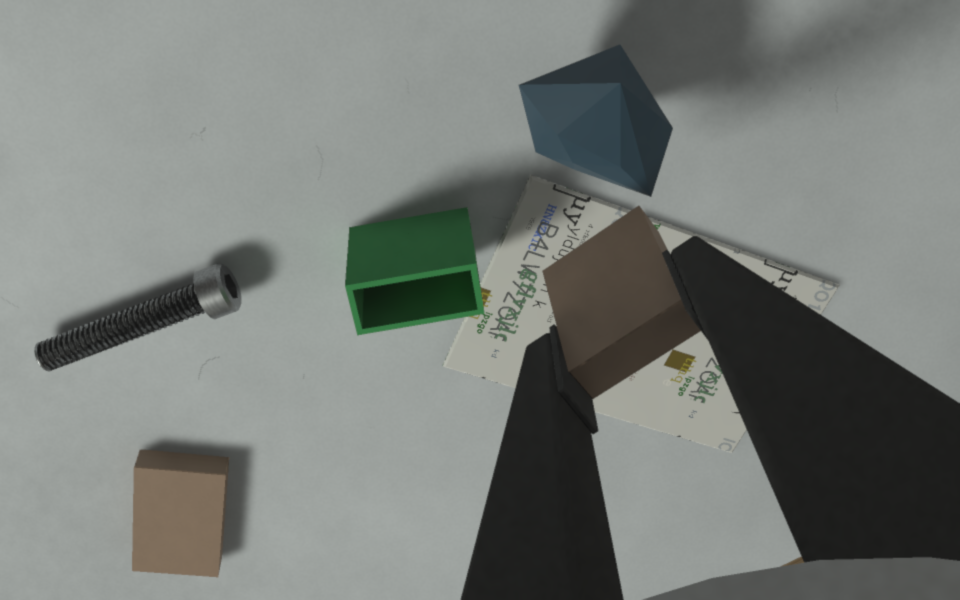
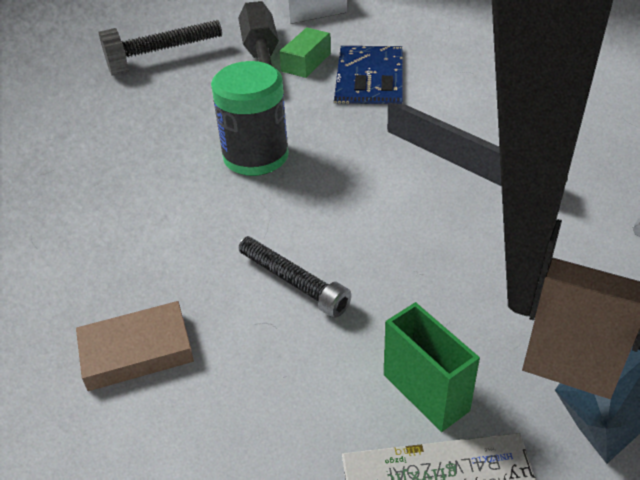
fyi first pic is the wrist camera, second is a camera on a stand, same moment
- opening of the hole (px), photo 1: (415, 300)

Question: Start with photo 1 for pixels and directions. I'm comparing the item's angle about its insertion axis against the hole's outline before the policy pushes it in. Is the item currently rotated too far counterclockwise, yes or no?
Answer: Yes.
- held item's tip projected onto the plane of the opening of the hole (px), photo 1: (589, 221)
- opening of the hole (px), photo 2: (431, 338)
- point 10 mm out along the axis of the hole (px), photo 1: (416, 323)
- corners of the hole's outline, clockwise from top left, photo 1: (352, 290), (470, 270), (477, 309), (362, 329)
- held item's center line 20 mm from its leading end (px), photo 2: (583, 327)
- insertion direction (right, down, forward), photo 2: [0.03, 0.72, 0.69]
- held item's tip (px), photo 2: (568, 374)
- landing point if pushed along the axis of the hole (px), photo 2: (558, 403)

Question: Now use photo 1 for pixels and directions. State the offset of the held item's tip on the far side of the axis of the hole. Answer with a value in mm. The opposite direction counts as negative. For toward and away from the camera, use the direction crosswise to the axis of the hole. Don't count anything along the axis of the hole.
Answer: -10.9
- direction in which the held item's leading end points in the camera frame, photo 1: [-0.07, -0.50, 0.86]
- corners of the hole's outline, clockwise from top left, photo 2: (391, 321), (415, 306), (473, 356), (449, 374)
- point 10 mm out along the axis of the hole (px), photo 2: (433, 317)

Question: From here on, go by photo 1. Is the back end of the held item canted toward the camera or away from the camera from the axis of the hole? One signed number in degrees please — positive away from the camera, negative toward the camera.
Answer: 0
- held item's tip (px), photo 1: (600, 251)

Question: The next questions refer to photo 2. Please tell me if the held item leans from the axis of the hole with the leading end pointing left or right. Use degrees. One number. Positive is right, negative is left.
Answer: 0
